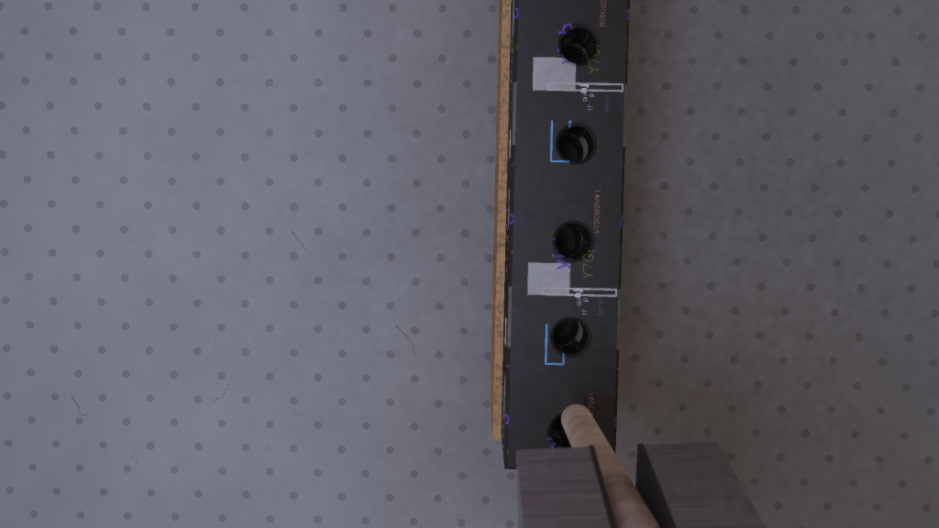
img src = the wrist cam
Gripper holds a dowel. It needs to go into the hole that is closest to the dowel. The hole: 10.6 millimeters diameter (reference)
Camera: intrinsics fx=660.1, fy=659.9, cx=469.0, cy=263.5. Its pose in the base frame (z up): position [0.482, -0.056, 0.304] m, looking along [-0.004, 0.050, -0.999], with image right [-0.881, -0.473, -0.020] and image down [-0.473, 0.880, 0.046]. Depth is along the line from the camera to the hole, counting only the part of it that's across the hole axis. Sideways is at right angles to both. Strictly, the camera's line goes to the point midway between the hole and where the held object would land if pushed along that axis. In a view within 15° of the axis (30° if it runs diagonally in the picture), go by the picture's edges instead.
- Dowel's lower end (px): (576, 419)
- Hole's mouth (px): (568, 432)
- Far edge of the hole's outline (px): (575, 448)
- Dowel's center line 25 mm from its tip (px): (591, 449)
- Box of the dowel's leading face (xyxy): [561, 404, 591, 434]
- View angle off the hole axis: 18°
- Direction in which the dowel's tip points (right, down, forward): [0.02, -0.05, 1.00]
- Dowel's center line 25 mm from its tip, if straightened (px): (591, 449)
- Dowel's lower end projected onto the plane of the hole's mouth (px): (567, 400)
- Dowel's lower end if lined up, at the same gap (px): (577, 454)
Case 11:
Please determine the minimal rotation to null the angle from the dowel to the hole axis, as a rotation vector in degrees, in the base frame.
[0, 0, 0]
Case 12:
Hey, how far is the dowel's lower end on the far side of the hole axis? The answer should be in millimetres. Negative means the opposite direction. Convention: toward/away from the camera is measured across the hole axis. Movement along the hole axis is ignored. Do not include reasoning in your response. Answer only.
-8.8
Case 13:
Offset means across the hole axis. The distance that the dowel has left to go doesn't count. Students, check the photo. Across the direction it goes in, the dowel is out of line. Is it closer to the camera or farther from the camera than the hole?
Closer
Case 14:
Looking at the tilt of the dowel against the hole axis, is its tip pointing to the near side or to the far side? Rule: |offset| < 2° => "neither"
neither
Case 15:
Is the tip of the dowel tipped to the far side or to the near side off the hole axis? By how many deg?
0°
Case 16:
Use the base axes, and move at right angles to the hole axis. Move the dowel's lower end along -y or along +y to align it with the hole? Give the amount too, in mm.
8.3 mm +y
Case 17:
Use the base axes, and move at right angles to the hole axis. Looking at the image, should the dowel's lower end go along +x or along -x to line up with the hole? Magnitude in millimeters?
4.9 mm -x
